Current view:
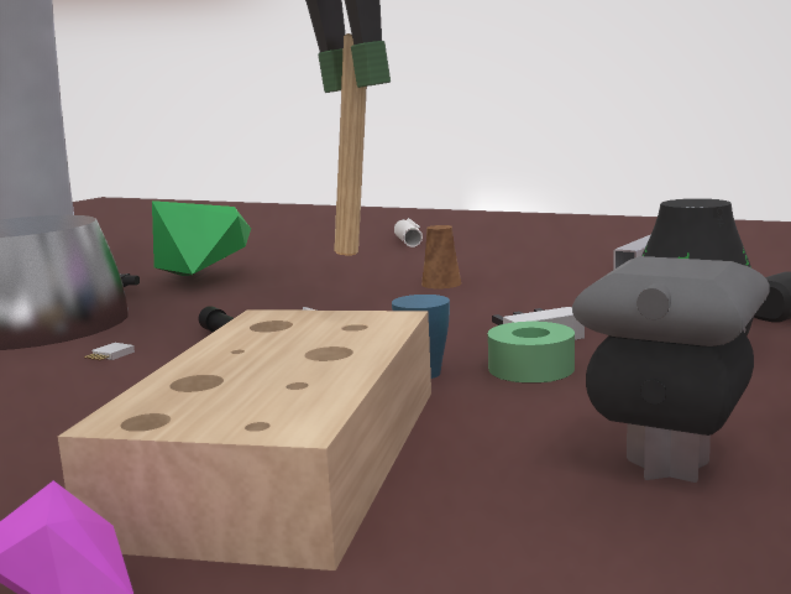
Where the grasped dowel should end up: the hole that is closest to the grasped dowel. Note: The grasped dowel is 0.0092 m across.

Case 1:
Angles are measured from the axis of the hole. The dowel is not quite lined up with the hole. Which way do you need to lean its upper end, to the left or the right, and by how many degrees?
To the left, 6°
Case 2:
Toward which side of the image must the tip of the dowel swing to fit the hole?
Right
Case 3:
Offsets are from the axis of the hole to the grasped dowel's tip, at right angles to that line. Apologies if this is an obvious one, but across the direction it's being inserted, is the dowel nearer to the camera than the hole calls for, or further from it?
further
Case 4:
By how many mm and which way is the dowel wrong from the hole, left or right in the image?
1.5 mm left
